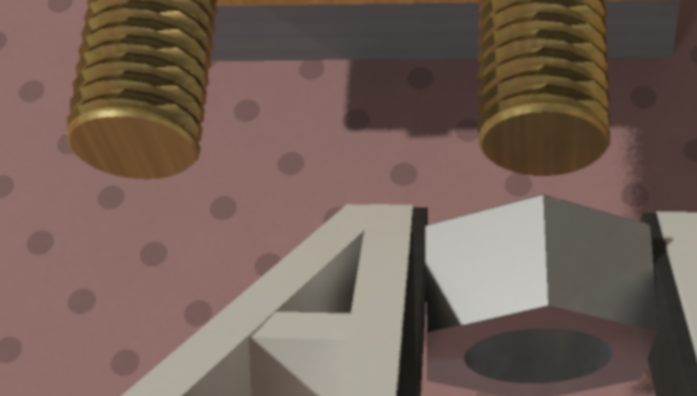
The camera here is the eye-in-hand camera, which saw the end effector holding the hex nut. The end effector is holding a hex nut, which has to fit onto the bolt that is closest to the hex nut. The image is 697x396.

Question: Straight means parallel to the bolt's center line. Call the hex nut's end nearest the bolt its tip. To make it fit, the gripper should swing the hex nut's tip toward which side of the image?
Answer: Right
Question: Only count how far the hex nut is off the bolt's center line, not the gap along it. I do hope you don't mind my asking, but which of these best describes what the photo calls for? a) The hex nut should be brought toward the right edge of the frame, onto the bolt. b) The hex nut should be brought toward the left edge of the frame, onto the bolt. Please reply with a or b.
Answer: a
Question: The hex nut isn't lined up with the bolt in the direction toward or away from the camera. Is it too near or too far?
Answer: Too far
